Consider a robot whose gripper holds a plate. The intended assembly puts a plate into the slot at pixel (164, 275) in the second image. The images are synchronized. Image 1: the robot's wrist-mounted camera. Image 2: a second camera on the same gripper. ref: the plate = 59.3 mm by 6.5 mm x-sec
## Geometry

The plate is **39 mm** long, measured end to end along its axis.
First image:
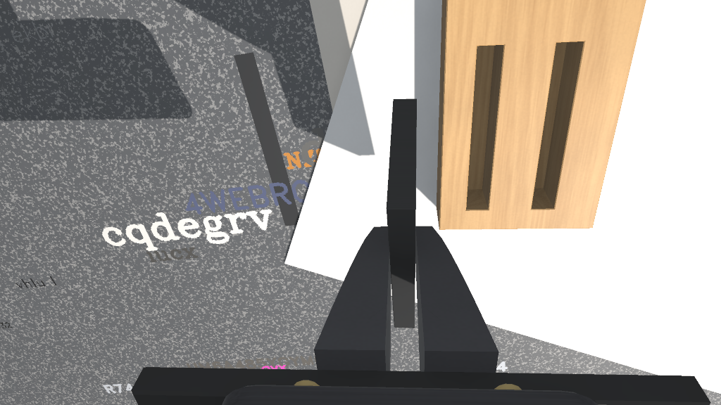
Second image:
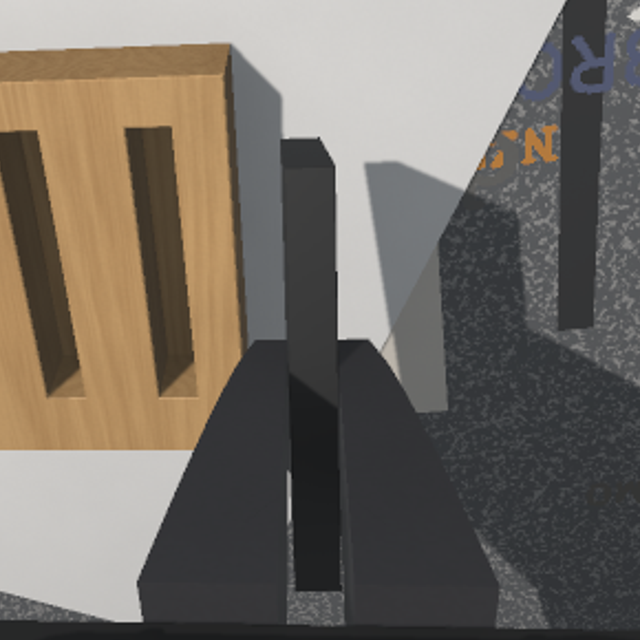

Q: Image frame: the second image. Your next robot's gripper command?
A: Swing the plate's back end 18° to the far side, pivoting on its leading end. Move the plate 26.0 mm left and 8.2 mm to the far side. Then push it straight in.
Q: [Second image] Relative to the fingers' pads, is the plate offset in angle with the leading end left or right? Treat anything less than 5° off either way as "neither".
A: neither
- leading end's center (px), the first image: (406, 173)
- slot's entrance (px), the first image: (483, 135)
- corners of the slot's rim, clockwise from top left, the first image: (477, 46), (504, 45), (488, 209), (466, 210)
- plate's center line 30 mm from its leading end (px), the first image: (403, 250)
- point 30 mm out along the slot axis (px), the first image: (498, 176)
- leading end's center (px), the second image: (303, 311)
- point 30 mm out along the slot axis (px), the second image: (142, 369)
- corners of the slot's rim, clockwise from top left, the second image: (124, 128), (171, 127), (198, 398), (159, 398)
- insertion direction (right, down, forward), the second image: [0.07, -0.54, 0.84]
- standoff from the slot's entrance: 19.2 mm
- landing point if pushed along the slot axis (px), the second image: (303, 255)
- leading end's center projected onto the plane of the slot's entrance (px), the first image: (405, 148)
